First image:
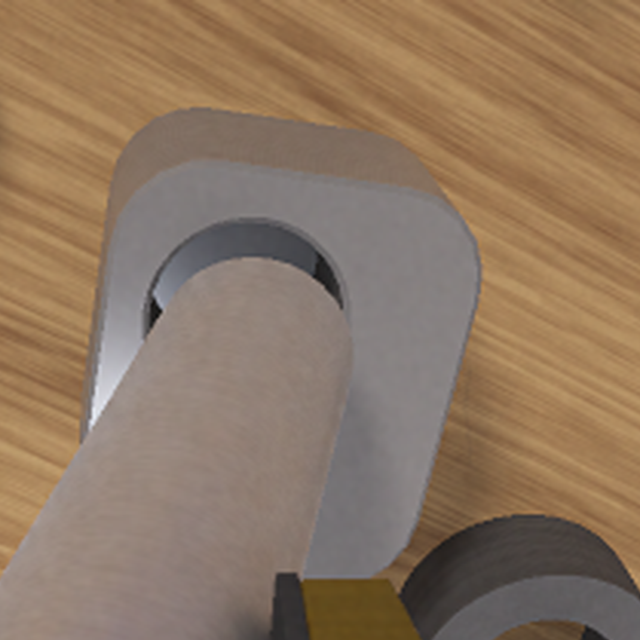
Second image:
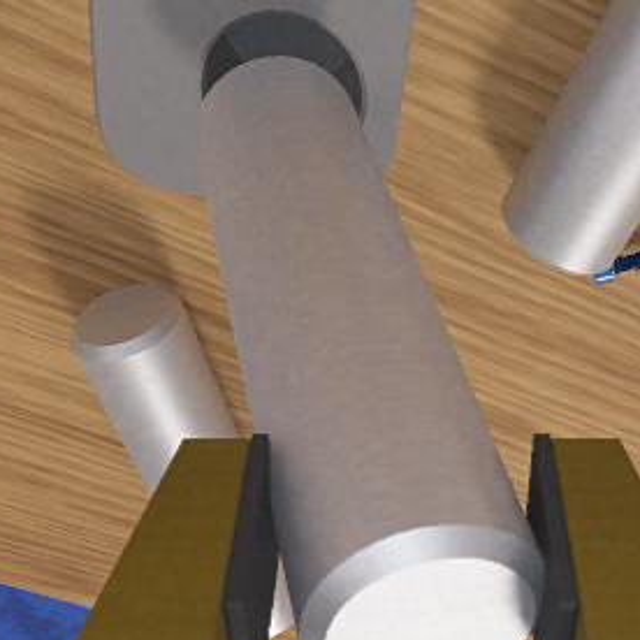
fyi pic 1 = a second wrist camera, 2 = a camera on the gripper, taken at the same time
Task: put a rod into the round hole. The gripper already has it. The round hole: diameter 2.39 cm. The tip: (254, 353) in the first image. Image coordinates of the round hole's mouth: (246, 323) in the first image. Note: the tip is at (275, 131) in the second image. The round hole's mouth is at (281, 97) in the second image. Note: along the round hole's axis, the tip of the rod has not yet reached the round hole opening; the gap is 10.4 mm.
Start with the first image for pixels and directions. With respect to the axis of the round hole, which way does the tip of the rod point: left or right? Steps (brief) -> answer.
Tip at (254, 353)
50 mm back along its center line: (177, 538)
If it were straight, that would be at (298, 540)
The difference has a component of 117.3 px left
At about 11.26 px/mm, that's 117.3 / 11.26 = 10.4 mm
Its back end leans asin(10.4 / 50) = 12° that way, so its tip points right
So: right
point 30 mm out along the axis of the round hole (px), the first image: (266, 413)
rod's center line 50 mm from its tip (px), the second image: (341, 342)
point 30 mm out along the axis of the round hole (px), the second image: (267, 207)
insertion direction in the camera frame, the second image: [-0.01, -0.75, 0.67]
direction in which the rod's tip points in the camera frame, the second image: [-0.22, -0.72, 0.65]
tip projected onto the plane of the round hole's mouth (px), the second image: (279, 96)
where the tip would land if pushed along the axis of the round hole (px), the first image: (248, 325)
